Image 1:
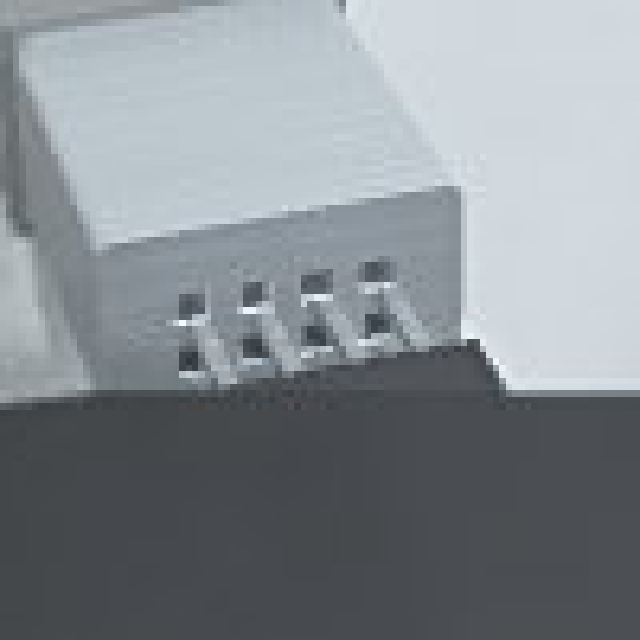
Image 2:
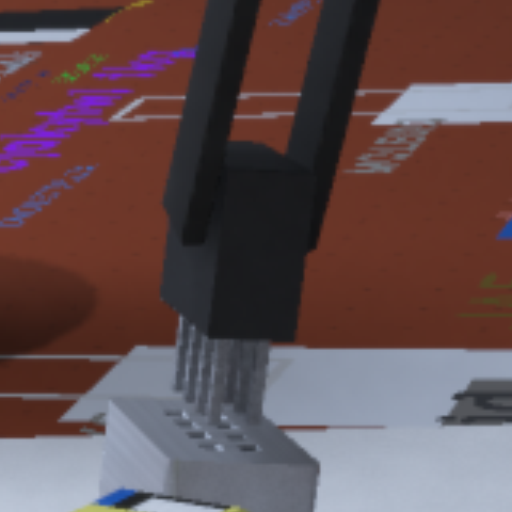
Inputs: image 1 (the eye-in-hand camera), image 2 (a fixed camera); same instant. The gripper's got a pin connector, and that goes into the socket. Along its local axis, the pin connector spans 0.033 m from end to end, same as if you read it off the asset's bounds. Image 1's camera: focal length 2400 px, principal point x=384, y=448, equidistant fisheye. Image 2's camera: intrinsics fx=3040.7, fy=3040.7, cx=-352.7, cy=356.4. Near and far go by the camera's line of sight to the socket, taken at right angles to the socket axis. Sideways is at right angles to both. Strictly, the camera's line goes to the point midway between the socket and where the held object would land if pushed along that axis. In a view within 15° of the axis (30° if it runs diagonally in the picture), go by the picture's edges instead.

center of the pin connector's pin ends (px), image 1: x=297, y=339
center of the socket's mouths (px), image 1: x=286, y=317
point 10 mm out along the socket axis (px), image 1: x=322, y=389
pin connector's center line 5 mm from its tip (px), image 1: x=315, y=375
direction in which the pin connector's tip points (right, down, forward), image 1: [-0.31, -0.58, 0.75]
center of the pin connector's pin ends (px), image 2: x=214, y=407
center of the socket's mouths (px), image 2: x=211, y=430
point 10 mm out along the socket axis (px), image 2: x=221, y=354
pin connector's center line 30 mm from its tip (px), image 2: x=243, y=174
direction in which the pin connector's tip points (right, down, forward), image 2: [-0.08, 0.97, 0.24]
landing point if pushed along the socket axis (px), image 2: x=211, y=430
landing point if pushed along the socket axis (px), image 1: x=286, y=317

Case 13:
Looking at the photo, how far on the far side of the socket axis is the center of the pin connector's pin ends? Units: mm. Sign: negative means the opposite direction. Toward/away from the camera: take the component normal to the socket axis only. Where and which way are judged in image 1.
0

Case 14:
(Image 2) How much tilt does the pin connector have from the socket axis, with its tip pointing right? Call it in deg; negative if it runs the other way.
0
